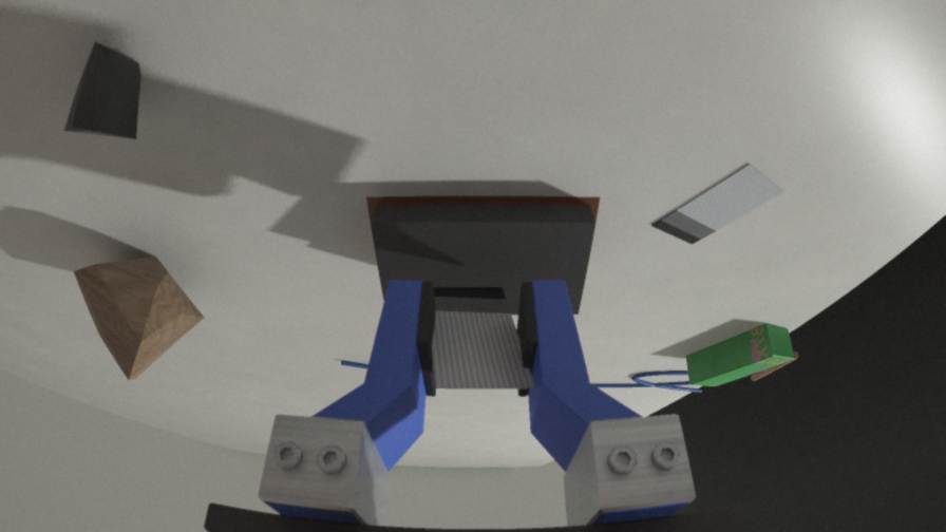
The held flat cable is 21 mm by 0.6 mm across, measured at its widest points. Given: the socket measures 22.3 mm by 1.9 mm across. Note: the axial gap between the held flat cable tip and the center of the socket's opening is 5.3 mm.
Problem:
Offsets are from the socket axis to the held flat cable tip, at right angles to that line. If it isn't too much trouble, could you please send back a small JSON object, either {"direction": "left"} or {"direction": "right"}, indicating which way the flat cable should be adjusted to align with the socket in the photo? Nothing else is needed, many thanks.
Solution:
{"direction": "left"}
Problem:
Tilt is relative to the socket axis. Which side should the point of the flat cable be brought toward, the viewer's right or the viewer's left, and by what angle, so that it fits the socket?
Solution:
The viewer's right, 8°
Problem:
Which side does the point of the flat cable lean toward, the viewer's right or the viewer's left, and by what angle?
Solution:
The viewer's left, 8°
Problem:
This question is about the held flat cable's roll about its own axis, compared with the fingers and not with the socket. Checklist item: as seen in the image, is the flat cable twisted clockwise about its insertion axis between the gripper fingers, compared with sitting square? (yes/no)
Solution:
Yes
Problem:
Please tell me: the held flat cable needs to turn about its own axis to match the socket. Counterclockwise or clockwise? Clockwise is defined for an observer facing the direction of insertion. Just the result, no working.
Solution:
Counterclockwise
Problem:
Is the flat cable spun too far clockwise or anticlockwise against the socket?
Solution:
clockwise
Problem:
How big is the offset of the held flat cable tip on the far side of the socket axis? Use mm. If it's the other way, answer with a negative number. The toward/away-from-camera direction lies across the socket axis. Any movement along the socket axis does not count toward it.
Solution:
-5.0
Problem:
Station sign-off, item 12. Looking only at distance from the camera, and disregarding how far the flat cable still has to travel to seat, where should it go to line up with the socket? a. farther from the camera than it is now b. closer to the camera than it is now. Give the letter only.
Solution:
a
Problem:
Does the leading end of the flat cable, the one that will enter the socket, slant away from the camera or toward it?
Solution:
away
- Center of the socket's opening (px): [462, 290]
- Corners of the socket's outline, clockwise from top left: [422, 287], [502, 287], [502, 292], [423, 292]
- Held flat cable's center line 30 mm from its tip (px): [482, 368]
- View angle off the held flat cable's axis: 35 deg
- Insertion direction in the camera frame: [0.01, -0.64, 0.77]
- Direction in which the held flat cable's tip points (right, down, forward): [-0.14, -0.52, 0.84]
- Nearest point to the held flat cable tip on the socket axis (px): [462, 303]
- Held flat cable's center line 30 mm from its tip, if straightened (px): [462, 382]
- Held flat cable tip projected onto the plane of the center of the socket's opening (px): [465, 276]
